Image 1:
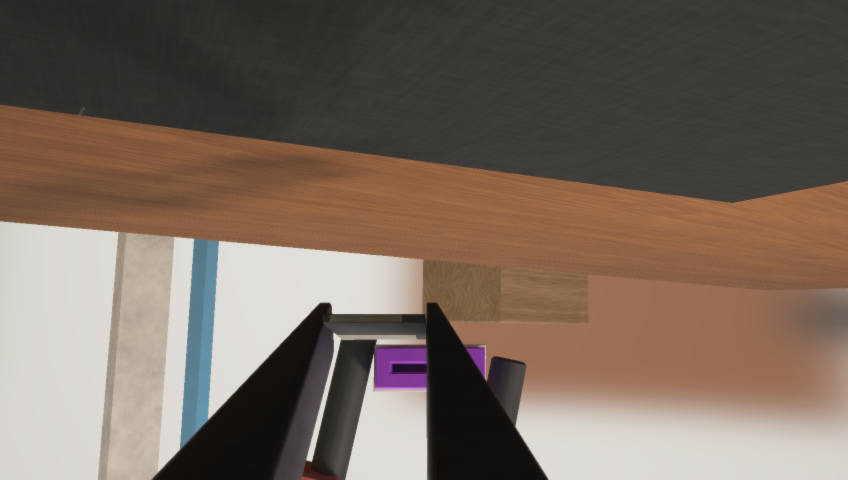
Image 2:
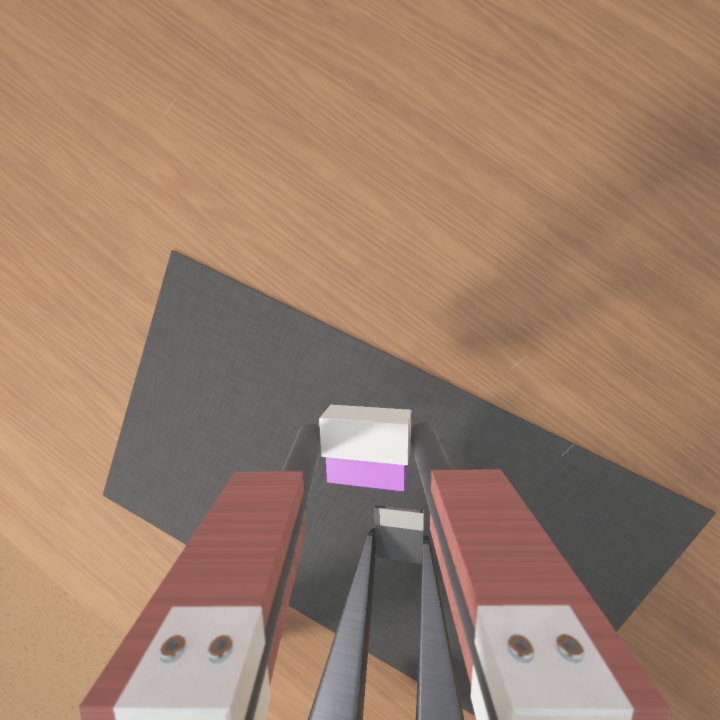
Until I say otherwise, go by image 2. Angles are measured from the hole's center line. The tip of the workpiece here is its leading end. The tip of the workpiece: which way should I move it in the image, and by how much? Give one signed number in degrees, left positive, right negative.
-2°
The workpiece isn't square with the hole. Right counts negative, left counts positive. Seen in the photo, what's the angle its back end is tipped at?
-2°
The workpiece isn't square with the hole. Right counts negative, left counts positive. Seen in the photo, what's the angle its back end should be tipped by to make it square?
2°
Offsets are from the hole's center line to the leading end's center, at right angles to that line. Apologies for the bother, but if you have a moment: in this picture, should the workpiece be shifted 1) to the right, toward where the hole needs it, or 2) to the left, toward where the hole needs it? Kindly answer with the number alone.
2
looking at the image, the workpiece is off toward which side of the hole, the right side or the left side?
the right side
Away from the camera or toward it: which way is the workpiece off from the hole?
away
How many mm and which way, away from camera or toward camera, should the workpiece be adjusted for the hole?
6.3 mm toward the camera.
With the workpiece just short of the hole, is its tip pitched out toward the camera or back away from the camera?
Out toward the camera
